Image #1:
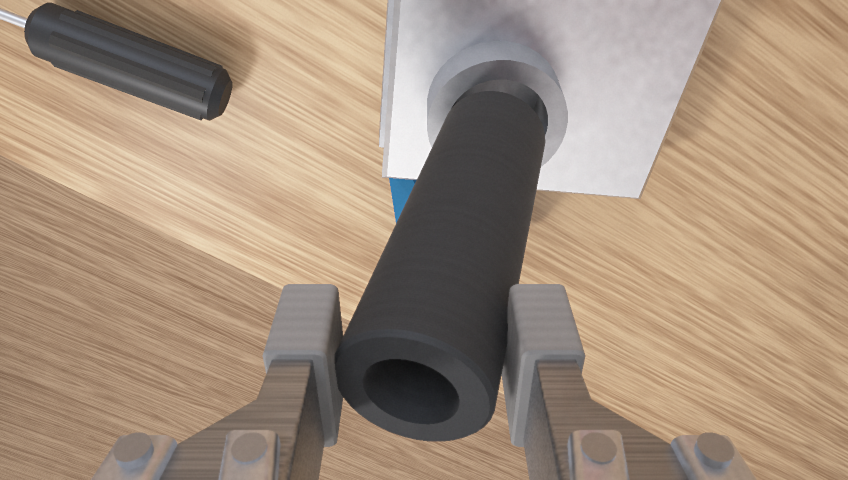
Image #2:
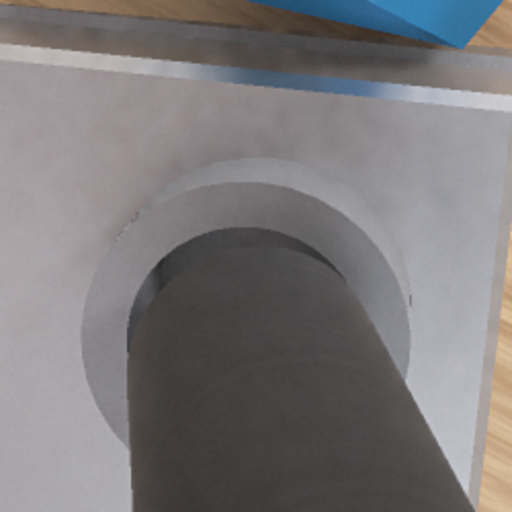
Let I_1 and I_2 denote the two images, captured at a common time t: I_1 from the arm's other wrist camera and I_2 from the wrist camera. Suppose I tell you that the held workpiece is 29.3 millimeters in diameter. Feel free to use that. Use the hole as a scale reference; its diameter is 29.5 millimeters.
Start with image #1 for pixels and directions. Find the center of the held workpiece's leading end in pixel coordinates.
(492, 139)

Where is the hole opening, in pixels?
(497, 126)

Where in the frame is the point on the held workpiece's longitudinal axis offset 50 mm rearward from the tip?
(457, 249)

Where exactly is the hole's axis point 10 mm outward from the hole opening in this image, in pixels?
(500, 144)

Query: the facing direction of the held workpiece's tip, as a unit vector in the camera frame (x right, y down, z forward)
[0.24, -0.61, 0.75]

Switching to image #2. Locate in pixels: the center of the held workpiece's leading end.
(253, 365)

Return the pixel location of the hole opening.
(245, 342)

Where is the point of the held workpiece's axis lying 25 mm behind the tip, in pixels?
(282, 469)

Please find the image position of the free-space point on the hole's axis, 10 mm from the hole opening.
(234, 375)

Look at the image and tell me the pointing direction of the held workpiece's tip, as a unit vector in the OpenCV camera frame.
[-0.24, -0.15, 0.96]

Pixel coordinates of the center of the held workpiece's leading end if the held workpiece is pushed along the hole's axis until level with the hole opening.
(260, 342)

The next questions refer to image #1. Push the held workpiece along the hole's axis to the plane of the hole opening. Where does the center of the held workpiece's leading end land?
(490, 126)

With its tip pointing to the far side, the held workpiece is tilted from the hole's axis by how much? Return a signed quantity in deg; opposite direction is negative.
5.0

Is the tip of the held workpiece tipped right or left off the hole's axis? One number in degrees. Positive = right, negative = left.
13.3

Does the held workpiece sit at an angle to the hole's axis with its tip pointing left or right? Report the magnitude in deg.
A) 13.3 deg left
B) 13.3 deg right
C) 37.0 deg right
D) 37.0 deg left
B

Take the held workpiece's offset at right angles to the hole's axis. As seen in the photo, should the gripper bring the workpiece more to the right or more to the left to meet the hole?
It should bring it more to the right.

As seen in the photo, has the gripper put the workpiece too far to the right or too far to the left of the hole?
It has put it too far to the left.
